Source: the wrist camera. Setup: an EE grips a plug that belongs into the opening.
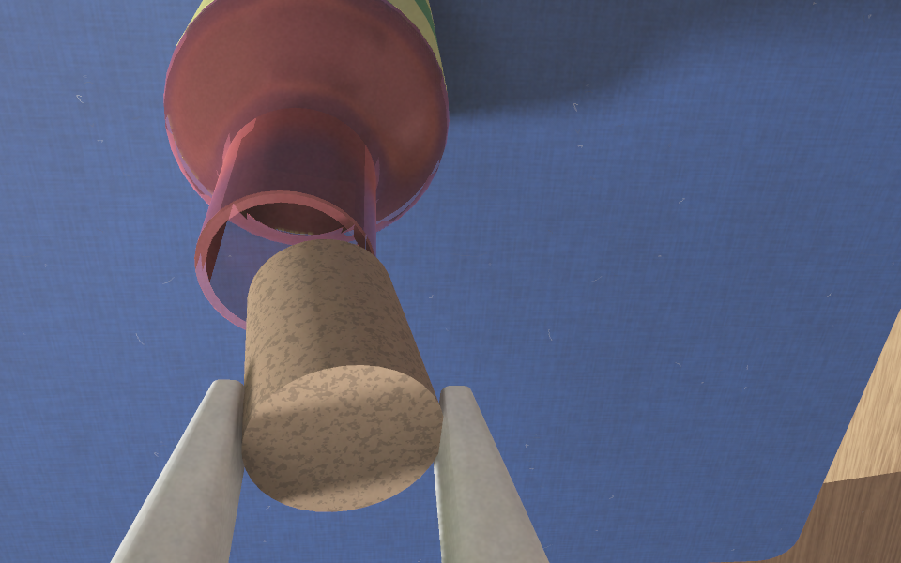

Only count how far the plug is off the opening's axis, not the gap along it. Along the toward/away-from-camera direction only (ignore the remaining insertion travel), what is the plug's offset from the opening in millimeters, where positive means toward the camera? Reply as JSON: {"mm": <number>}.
{"mm": -1}
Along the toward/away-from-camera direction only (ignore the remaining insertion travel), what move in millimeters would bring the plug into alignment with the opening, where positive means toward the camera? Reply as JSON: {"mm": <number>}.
{"mm": 1}
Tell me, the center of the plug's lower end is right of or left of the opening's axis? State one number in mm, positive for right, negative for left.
7
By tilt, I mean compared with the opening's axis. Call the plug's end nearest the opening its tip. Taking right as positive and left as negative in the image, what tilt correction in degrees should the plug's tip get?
8°
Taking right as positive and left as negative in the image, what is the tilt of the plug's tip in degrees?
-8°
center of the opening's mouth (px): (286, 271)
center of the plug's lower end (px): (321, 300)
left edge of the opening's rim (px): (206, 261)
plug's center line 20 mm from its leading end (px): (334, 374)
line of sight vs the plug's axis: 36 degrees
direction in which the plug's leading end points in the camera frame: [-0.22, -0.56, 0.80]
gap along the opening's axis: 6 mm
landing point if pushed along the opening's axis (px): (323, 280)
